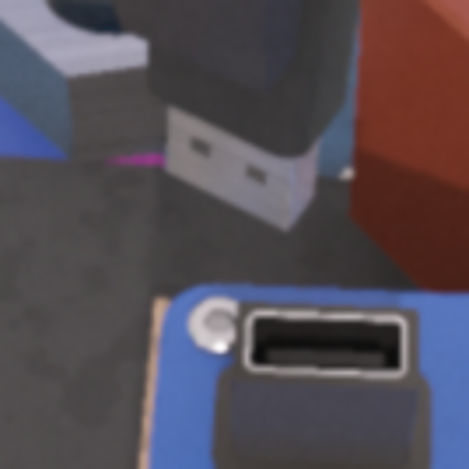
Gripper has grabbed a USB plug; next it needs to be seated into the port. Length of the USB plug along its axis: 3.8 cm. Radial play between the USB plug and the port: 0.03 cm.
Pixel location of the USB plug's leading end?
[239, 184]
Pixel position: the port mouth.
[326, 344]
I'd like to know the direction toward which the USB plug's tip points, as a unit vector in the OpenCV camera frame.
[-0.05, 0.59, 0.81]
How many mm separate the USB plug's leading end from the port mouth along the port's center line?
5.1 mm
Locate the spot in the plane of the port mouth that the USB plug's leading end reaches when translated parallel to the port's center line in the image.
[239, 219]
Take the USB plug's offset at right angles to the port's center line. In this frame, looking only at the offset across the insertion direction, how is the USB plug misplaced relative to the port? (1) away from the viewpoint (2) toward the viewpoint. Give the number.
1
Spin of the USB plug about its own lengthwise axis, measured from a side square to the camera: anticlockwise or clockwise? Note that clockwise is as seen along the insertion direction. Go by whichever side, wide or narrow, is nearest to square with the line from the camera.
Clockwise
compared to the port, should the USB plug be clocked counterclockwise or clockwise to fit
counterclockwise
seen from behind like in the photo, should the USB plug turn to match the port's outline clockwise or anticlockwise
anticlockwise
